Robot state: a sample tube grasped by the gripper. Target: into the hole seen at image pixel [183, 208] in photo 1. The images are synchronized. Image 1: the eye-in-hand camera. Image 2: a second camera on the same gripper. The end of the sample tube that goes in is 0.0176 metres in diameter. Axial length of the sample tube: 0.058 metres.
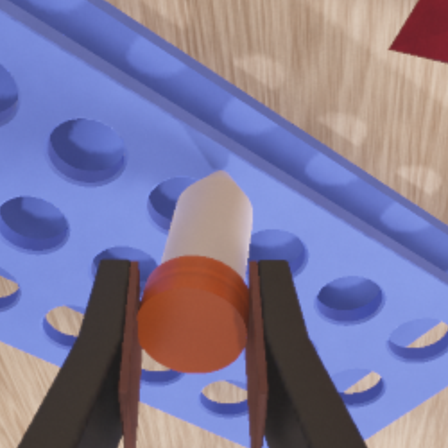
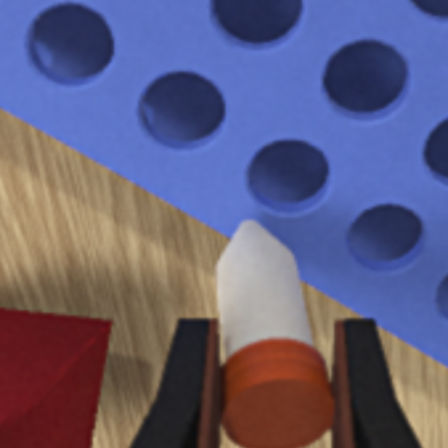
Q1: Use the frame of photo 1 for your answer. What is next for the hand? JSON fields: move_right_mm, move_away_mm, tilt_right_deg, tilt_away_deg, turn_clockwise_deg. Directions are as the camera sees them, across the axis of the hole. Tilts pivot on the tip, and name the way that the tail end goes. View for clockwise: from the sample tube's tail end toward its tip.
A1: {"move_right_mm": -9.1, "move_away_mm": 11.5, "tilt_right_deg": 6, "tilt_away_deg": 7, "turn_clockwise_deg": 0}
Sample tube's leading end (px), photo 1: [221, 178]
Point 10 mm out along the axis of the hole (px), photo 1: [182, 234]
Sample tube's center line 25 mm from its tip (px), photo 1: [209, 235]
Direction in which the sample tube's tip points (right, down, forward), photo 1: [0.12, -0.62, 0.78]
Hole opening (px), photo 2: [289, 178]
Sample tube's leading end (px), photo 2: [249, 227]
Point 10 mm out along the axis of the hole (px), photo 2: [291, 199]
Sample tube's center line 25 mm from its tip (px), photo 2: [260, 299]
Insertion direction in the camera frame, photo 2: [-0.03, -0.63, 0.78]
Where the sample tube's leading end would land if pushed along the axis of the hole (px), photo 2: [249, 222]
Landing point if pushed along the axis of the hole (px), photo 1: [221, 173]
